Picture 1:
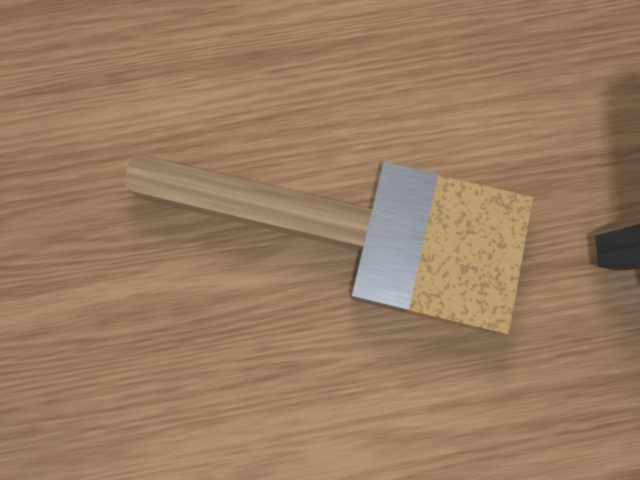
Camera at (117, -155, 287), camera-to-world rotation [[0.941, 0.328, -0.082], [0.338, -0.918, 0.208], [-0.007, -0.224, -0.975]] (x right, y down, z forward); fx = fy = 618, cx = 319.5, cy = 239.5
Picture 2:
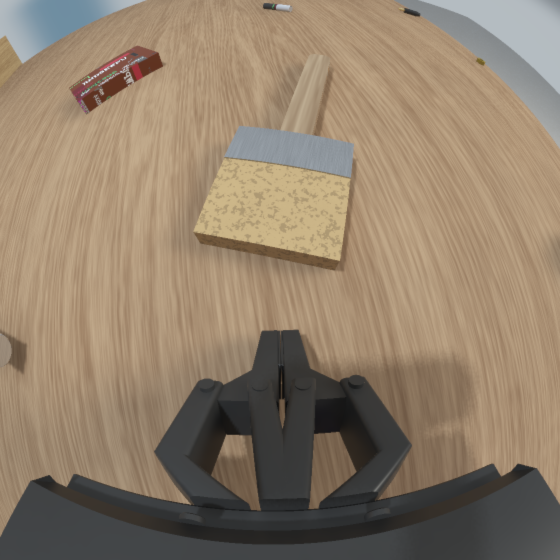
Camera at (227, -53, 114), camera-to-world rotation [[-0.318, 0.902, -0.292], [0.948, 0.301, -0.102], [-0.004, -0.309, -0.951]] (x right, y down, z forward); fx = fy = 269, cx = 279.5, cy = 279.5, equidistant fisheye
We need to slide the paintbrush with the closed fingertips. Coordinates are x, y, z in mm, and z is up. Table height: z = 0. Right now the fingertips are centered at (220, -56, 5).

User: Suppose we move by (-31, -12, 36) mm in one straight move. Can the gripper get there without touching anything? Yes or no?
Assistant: Yes
